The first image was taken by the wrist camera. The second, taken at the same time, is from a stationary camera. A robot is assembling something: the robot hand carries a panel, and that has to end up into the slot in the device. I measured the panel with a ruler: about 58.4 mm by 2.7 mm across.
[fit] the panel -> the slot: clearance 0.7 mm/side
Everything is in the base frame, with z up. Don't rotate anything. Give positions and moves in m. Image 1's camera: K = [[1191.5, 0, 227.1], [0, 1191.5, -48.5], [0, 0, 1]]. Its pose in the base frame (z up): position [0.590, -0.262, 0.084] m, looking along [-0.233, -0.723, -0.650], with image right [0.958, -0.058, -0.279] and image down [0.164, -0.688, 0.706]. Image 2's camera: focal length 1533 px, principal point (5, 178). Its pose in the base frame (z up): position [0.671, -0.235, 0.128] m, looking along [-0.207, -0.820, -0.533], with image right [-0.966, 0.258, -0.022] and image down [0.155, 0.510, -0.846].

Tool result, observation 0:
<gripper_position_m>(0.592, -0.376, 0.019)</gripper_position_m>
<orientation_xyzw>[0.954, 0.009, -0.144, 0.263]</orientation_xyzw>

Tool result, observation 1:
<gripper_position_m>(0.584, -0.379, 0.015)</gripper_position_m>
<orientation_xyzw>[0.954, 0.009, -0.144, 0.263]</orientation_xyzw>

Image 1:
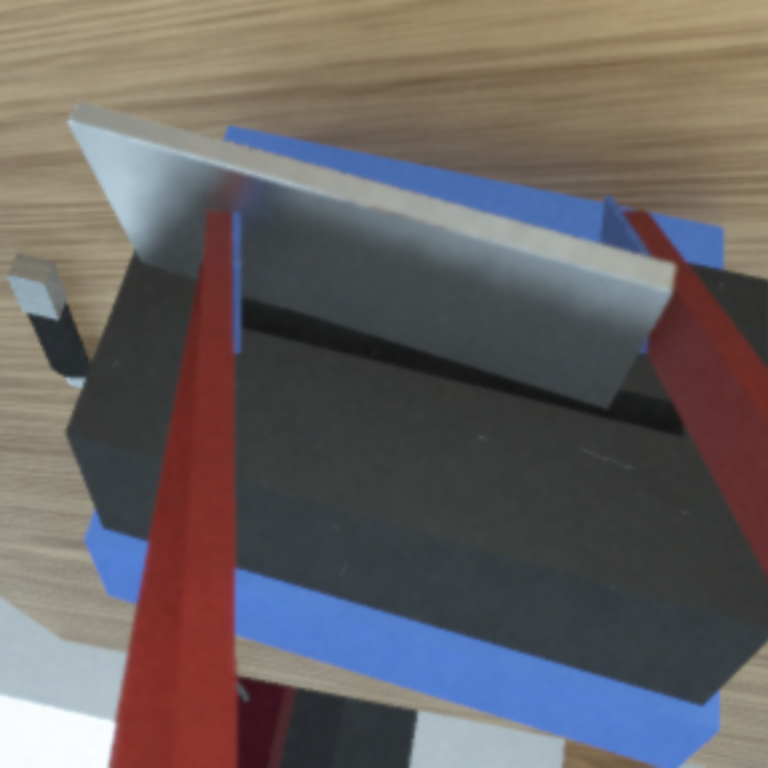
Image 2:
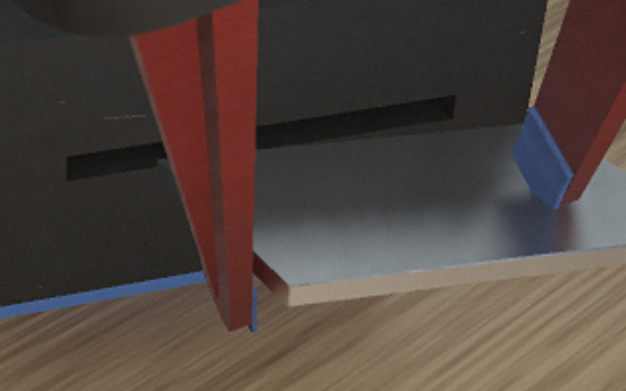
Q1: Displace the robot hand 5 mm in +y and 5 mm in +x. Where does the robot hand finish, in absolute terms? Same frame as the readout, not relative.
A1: (0.589, -0.374, 0.015)
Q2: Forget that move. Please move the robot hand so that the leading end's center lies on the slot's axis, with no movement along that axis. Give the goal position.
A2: (0.593, -0.379, 0.014)
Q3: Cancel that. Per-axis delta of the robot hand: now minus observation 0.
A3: (-0.008, -0.003, -0.004)
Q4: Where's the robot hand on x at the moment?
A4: 0.584
